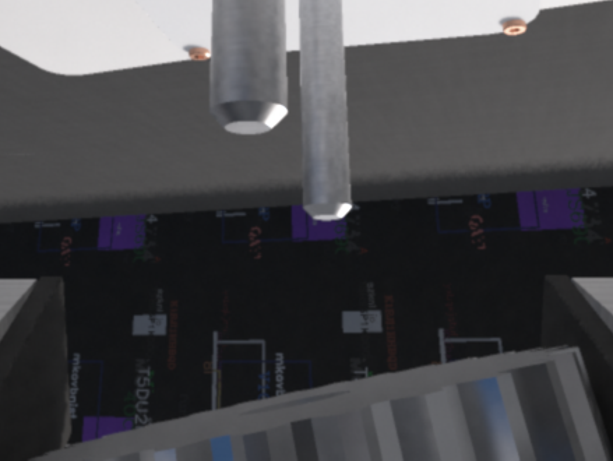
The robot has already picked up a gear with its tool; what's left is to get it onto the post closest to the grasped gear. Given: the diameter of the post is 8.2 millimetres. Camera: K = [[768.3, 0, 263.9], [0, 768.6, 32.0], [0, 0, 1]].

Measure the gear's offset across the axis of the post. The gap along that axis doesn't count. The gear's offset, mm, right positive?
4 mm
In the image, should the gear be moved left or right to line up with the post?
Left
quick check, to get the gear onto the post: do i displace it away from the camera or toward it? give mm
away from the camera, 1 mm
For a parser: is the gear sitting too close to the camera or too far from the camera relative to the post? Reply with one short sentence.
It is too close to the camera.
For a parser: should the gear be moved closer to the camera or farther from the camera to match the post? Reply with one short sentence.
It should be moved farther from the camera.
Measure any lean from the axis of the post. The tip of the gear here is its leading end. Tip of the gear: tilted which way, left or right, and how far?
11° to the left
